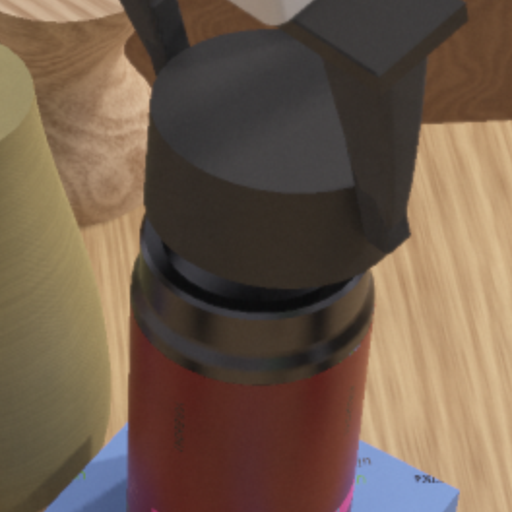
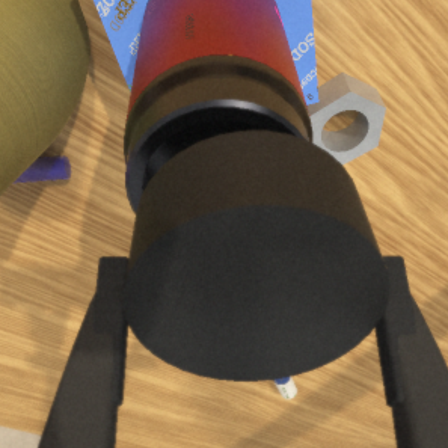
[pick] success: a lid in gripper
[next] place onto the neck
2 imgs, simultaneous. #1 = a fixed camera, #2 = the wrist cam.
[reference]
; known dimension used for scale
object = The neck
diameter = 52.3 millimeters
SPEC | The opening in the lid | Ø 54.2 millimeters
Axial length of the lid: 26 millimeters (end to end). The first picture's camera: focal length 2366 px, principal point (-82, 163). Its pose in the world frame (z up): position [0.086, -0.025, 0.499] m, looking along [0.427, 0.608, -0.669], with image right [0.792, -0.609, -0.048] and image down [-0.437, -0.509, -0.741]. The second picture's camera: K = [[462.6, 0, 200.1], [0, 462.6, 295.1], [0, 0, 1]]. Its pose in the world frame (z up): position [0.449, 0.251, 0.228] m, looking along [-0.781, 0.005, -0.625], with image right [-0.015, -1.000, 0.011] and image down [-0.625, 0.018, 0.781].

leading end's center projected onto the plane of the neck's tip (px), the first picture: (270, 251)
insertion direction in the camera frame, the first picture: [0.05, 0.74, 0.67]
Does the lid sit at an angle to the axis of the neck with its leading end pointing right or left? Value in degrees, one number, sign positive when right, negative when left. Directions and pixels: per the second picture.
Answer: 0.6
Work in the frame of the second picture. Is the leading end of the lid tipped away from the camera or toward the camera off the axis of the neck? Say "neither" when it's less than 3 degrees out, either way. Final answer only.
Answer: away
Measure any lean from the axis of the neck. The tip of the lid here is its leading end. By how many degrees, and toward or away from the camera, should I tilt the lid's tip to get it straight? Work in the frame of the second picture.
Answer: 3.9 degrees, toward the camera.
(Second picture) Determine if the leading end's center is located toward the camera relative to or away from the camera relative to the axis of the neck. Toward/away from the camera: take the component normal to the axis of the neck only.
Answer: away
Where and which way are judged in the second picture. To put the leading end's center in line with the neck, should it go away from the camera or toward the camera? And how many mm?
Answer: 2.2 mm toward
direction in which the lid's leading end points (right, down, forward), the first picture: [0.01, 0.78, 0.63]
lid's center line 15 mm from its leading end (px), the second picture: (250, 274)
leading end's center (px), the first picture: (273, 202)
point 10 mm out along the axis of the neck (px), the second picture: (221, 216)
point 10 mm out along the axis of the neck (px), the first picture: (257, 201)
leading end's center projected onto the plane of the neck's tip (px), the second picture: (242, 196)
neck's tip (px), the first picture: (255, 233)
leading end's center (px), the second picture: (246, 233)
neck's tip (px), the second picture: (220, 191)
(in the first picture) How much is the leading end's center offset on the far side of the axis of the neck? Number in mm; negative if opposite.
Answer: -5.5
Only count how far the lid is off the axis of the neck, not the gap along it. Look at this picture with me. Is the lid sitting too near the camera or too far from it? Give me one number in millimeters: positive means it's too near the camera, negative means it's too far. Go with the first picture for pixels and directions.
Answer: +5.5 mm
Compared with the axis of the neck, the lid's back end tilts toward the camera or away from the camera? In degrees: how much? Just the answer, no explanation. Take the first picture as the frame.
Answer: 3.5 degrees away
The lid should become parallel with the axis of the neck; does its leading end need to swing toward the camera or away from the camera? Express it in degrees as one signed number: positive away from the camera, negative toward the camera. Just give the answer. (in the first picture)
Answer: 3.5
